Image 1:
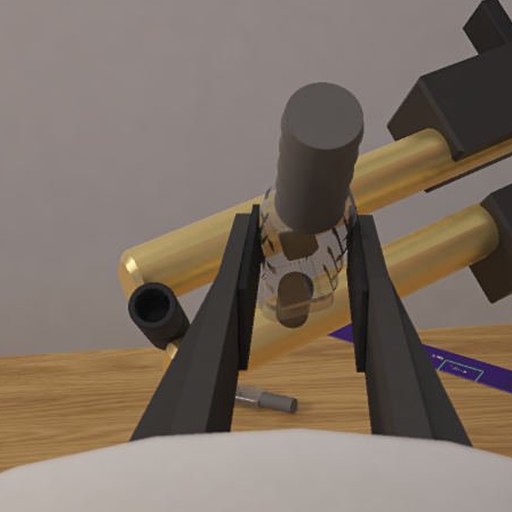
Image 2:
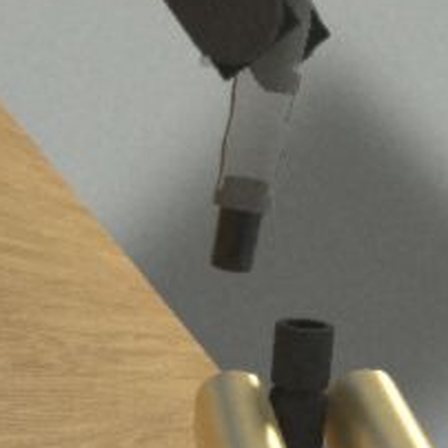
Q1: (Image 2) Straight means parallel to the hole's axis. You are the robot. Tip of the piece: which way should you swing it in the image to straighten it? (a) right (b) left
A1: a
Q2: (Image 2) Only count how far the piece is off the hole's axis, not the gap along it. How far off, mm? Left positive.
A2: 12.4 mm
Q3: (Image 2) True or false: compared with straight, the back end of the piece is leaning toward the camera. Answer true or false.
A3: true
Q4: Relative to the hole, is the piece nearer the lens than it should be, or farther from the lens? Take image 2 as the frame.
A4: Nearer
